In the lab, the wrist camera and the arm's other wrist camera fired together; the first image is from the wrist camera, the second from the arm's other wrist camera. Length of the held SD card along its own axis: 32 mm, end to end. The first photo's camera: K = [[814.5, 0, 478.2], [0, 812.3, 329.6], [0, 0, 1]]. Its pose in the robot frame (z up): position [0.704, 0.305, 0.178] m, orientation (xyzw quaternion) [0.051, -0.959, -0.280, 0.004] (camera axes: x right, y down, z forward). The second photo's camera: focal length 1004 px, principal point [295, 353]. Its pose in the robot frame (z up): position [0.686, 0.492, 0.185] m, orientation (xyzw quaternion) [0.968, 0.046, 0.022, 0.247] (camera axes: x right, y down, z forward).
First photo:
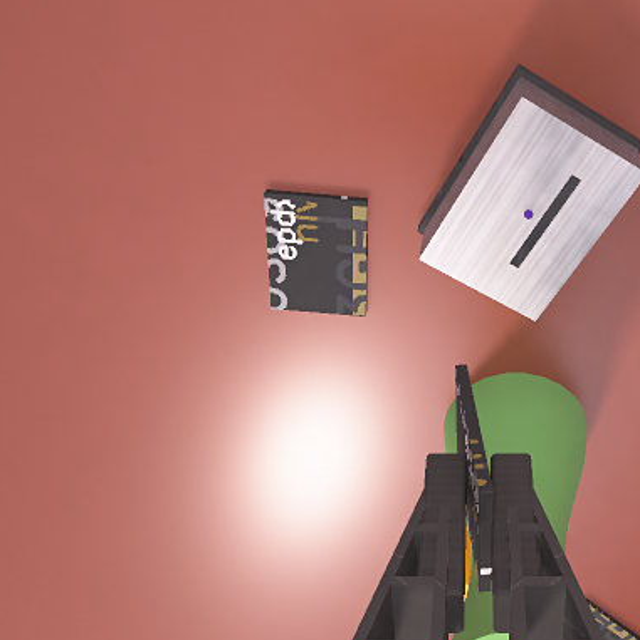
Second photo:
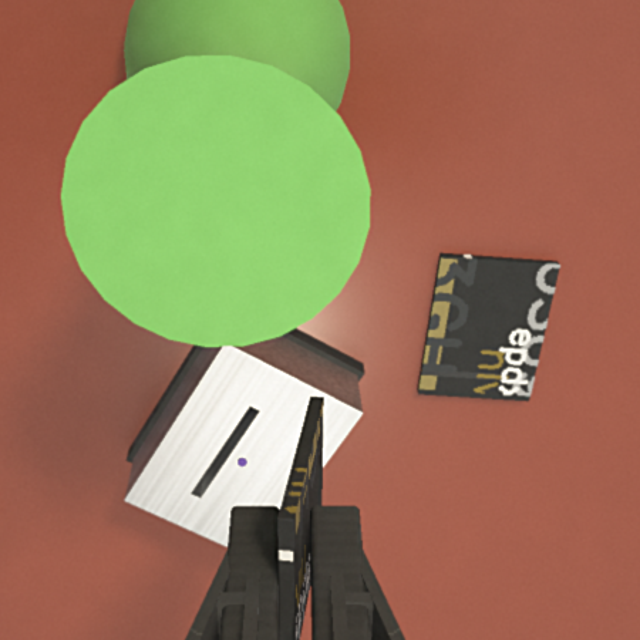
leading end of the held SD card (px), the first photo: [461, 413]
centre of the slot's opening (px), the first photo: [544, 223]
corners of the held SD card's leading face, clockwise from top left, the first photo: [455, 364], [466, 363], [467, 458], [456, 459]
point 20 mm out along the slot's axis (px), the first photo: [549, 267]
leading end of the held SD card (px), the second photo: [316, 463]
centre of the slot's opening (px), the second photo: [224, 453]
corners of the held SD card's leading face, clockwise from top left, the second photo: [310, 395], [324, 396], [321, 527], [308, 526]
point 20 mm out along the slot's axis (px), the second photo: [220, 516]
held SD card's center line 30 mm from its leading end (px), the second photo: [288, 587]
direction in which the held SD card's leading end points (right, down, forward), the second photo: [0.14, -0.43, 0.89]
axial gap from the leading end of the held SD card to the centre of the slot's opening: 36.7 mm
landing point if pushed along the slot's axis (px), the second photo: [308, 350]
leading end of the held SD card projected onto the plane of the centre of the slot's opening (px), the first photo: [467, 313]

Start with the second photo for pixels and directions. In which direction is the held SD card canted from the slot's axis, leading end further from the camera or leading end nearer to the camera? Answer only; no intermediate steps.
further

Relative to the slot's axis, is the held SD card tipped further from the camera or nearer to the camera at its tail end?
nearer

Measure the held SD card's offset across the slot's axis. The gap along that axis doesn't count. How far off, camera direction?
23.3 mm too close to the camera.

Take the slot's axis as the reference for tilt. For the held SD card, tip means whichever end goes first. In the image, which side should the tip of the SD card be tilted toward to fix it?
Left

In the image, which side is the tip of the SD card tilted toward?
Right

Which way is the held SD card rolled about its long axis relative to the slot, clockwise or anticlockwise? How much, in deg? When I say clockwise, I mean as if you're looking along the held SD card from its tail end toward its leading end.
anticlockwise, 31°

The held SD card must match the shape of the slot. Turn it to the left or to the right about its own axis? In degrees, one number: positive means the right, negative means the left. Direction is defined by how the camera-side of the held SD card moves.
31

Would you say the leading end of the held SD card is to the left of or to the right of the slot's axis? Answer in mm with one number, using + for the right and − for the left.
16.0

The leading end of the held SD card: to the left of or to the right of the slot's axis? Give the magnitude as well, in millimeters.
right, 16.0 mm

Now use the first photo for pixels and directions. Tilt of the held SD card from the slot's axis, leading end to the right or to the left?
left

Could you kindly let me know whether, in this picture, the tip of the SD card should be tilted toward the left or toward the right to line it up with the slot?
The tip should be tilted toward the right.
